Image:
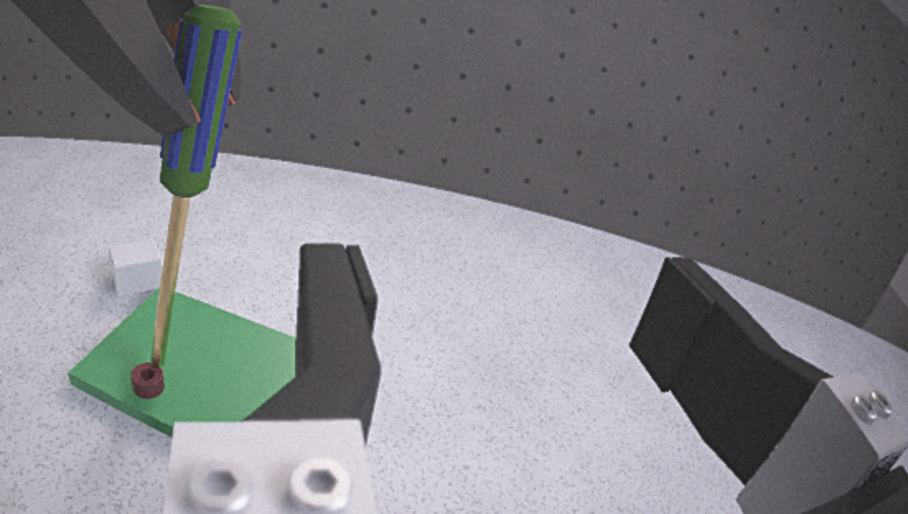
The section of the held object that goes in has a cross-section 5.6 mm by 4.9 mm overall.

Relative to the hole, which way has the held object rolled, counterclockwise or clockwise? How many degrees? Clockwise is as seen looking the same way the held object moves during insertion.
Unclear from this view: probably between 10° counterclockwise and 47° counterclockwise. A closer look or another angle would help.

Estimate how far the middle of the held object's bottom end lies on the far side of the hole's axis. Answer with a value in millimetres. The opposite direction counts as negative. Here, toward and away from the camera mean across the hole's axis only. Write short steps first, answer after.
Bottom at (157, 363), hole at (146, 373)
Gap along the axis ≈ 0.5 mm
Pushed straight in, it lands at (157, 364)
Its miss has a component of 7.6 px away from the camera
Scale that way ≈ 1.88 px/mm
Offset = 7.6 / 1.88 = 4.0 mm
So: +4.0

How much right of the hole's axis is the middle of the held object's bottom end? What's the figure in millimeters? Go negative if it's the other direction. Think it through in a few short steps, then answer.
Bottom at (157, 363), hole at (146, 373)
Gap along the axis ≈ 0.5 mm
Pushed straight in, it lands at (157, 364)
Its miss has a component of 11.4 px right
Scale that way ≈ 2.58 px/mm
Offset = 11.4 / 2.58 = 4.4 mm
So: +4.4

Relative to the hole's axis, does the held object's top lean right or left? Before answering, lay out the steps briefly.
Bottom at (157, 363)
50 mm back along its center line: (172, 254)
If it were straight, that would be at (146, 257)
The difference has a component of 26.1 px right
At about 3.04 px/mm, that's 26.1 / 3.04 = 8.6 mm
Its top leans asin(8.6 / 50) = 10° that way, so its bottom points left
So: right

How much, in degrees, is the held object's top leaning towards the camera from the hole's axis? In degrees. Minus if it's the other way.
-1

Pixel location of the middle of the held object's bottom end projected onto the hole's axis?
(146, 372)
